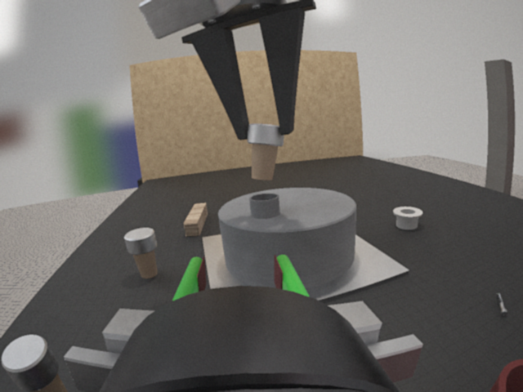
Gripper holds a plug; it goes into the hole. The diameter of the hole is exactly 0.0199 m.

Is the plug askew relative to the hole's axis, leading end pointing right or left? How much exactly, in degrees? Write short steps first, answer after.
Leading end at [262, 178]
30 mm back along its center line: [265, 138]
If it were straight, that would be at [258, 138]
The difference has a component of 7.1 px right
At about 1.36 px/mm, that's 7.1 / 1.36 = 5.2 mm
Its top leans asin(5.2 / 30) = 10° that way, so its leading end points left
Final answer: left, 10°
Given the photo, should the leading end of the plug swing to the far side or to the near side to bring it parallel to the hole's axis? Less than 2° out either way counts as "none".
far side
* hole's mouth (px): [264, 196]
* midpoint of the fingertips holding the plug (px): [265, 136]
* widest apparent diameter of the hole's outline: 26 px
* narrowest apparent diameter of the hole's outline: 7 px
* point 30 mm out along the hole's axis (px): [260, 157]
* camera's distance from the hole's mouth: 21.2 cm
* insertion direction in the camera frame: [0.09, 0.96, 0.26]
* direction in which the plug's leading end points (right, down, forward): [-0.09, 0.98, 0.18]
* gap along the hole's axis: 13.5 mm
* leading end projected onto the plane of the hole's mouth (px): [263, 195]
